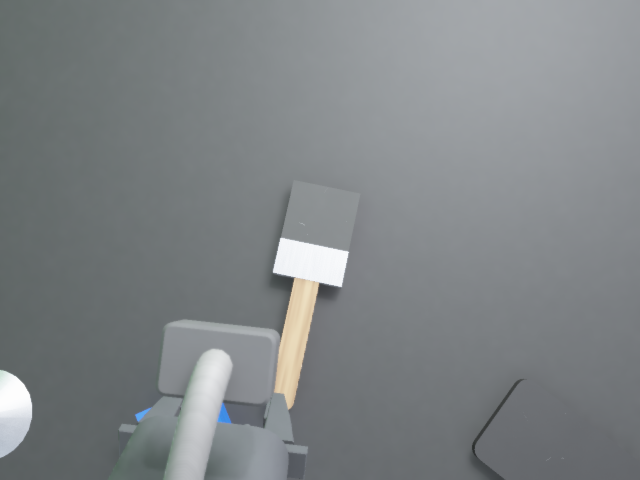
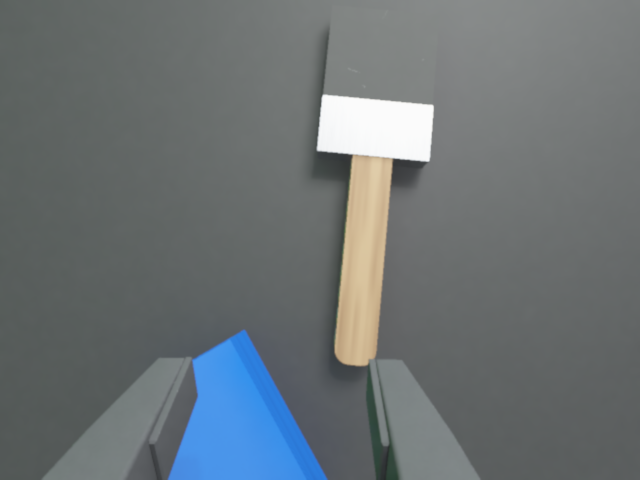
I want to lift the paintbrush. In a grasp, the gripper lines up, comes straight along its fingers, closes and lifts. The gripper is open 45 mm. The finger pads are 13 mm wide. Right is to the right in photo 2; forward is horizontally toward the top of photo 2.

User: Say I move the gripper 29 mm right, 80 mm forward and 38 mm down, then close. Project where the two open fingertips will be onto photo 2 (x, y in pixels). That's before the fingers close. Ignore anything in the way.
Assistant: (309, 132) and (429, 133)

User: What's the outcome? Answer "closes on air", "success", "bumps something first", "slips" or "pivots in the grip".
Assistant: closes on air

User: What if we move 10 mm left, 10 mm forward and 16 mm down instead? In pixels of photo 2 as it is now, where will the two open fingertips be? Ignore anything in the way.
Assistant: (180, 331) and (329, 332)

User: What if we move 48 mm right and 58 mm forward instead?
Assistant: (375, 160) and (538, 161)
